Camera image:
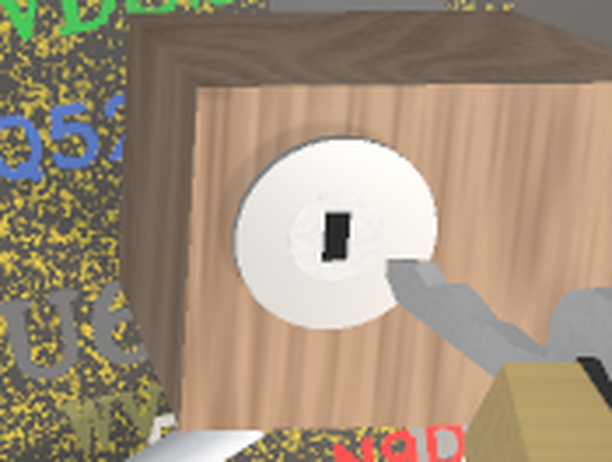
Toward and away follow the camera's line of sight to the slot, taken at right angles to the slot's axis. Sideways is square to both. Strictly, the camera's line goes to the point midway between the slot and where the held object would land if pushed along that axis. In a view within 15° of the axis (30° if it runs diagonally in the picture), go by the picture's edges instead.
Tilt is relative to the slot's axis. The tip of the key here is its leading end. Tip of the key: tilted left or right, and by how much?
Left by 5°
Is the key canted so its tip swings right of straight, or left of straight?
Left
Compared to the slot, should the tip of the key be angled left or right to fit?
Right.
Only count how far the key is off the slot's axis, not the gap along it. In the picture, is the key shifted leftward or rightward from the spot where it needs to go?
It's shifted rightward.
